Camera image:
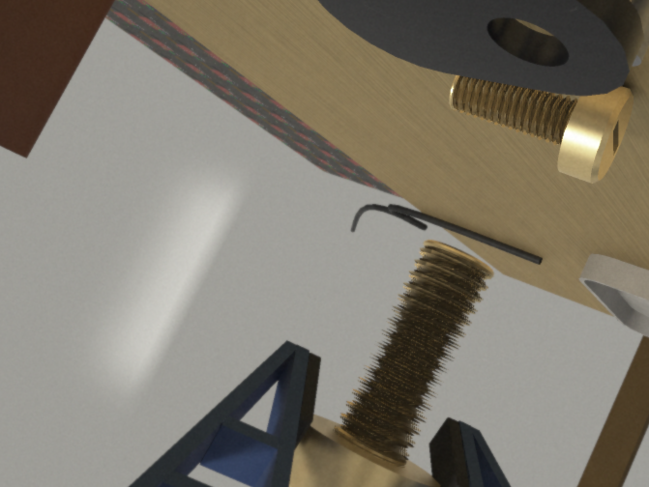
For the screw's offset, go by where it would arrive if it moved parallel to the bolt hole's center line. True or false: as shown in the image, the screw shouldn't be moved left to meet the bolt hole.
False

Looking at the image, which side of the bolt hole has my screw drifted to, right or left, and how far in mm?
Right, 4.5 mm

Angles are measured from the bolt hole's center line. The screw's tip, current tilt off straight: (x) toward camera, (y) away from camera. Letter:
y

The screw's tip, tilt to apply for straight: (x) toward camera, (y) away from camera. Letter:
x

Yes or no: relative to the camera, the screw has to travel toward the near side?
Yes

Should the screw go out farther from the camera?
No
